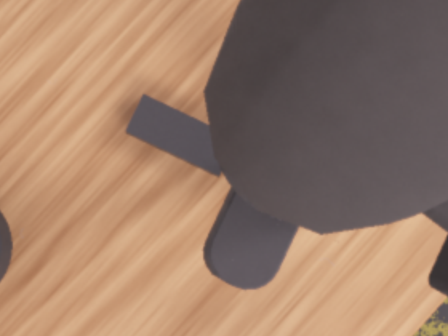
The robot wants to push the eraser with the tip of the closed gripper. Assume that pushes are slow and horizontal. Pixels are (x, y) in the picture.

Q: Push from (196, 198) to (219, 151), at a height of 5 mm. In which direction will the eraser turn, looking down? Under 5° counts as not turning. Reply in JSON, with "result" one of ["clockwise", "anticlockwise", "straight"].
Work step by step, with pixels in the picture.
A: In the picture, it goes mostly up.
The center of mass is at (181, 136).
The push's line passes right of the center of mass.
Pushing up, right of the center of mass, turns it counterclockwise.
Answer: {"result": "anticlockwise"}
